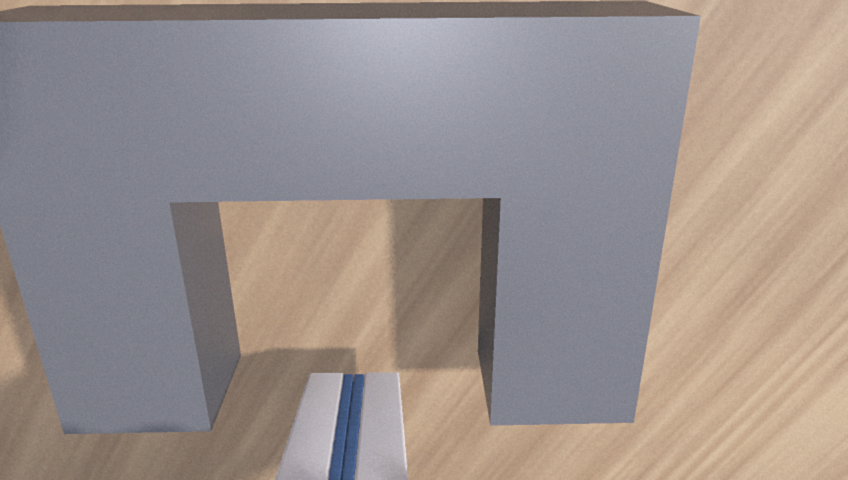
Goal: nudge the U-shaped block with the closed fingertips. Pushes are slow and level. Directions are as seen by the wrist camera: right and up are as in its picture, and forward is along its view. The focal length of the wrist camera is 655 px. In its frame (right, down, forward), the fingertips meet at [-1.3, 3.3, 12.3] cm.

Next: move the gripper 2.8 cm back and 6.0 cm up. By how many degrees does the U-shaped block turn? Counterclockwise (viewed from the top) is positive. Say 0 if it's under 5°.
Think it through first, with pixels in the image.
The push goes from [355, 413] to [334, 49].
In the image, it goes mostly up.
The center of mass is at [343, 192].
The push's line passes through the center of mass.
Pushing up, through the center of mass, slides it with almost no turn.
Answer: 0
